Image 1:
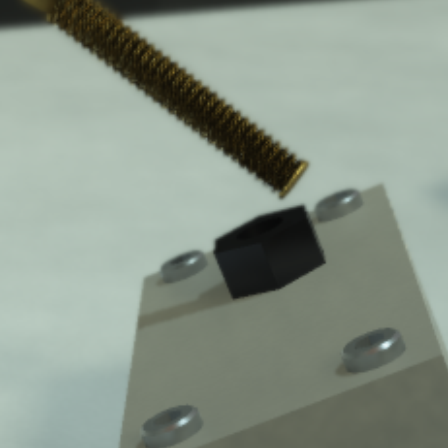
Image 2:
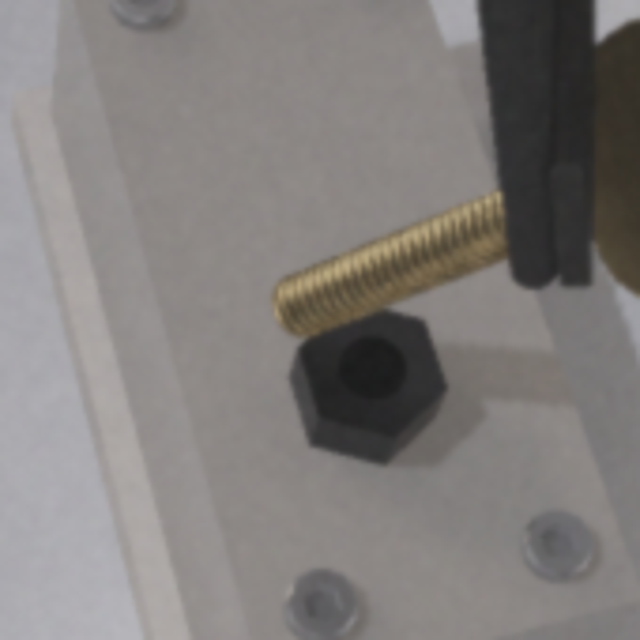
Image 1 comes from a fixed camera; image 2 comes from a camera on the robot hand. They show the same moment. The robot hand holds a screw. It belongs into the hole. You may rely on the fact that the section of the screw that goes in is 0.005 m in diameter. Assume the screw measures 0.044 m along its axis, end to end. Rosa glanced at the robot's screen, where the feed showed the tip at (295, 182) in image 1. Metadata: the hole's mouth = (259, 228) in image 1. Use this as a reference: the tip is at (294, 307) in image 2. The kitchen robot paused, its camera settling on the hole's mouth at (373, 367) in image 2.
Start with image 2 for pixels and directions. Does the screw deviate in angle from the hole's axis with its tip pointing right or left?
left
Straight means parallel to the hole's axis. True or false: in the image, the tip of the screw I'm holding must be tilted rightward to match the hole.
True
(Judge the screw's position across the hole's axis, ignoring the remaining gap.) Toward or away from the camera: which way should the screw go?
Toward the camera
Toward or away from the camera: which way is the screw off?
Away from the camera
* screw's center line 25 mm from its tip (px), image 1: (103, 34)
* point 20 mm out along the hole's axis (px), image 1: (187, 52)
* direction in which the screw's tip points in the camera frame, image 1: [0.79, 0.61, -0.06]
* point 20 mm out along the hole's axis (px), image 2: (415, 246)
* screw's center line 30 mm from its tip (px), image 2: (588, 190)
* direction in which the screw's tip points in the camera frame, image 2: [-0.74, 0.32, 0.59]
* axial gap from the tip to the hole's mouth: 4 mm
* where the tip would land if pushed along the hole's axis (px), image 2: (287, 332)
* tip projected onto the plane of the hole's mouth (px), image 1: (310, 219)
